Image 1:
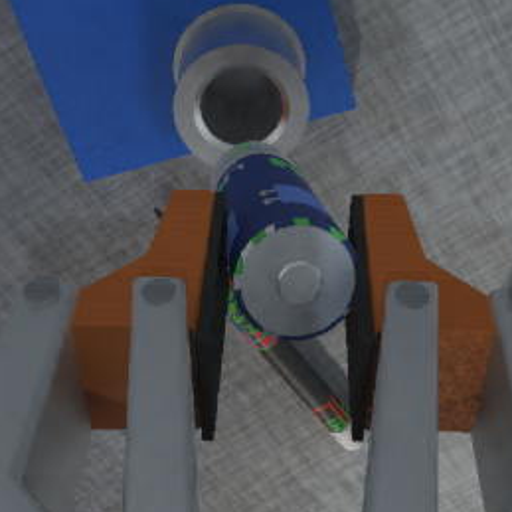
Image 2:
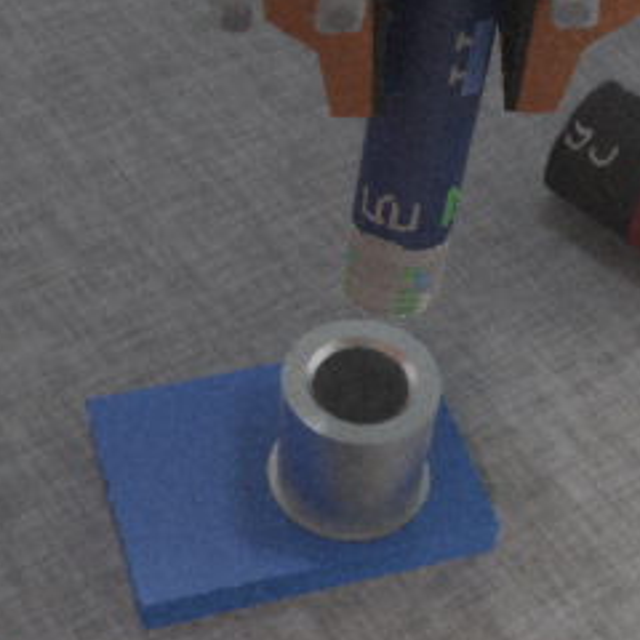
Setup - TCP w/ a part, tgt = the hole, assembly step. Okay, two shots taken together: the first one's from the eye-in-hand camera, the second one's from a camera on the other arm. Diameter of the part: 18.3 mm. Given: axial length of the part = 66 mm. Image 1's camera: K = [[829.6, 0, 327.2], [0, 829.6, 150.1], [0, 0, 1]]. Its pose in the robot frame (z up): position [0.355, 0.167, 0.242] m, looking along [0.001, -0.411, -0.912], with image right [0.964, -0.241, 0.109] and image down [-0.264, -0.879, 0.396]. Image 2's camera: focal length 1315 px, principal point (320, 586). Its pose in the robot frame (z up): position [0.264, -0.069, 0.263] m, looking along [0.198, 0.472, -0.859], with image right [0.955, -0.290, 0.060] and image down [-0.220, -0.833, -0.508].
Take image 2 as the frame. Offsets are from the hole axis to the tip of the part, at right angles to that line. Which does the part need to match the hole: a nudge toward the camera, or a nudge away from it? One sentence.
It needs a nudge away from the camera.
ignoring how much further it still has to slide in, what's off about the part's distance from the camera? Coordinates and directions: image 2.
it's too close
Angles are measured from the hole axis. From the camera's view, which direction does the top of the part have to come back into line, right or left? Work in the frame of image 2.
Left
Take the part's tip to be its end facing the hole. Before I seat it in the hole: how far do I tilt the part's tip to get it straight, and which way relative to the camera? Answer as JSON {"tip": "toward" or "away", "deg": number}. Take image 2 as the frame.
{"tip": "away", "deg": 13}
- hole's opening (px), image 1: (241, 109)
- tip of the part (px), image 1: (253, 182)
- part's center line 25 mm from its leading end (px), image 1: (266, 211)
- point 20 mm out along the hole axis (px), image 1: (243, 140)
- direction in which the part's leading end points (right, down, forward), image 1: [-0.18, -0.18, 0.97]
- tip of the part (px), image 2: (388, 290)
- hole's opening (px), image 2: (361, 380)
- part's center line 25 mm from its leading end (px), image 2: (411, 169)
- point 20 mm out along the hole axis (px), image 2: (370, 315)
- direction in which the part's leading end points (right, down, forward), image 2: [-0.13, 0.69, 0.72]
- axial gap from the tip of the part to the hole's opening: 32.2 mm
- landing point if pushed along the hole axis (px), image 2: (372, 398)
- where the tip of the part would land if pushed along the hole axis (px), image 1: (250, 127)
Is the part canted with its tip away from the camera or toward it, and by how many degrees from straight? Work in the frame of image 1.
Tip away from the camera, 13°
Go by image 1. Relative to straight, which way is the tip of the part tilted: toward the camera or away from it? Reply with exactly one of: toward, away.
away
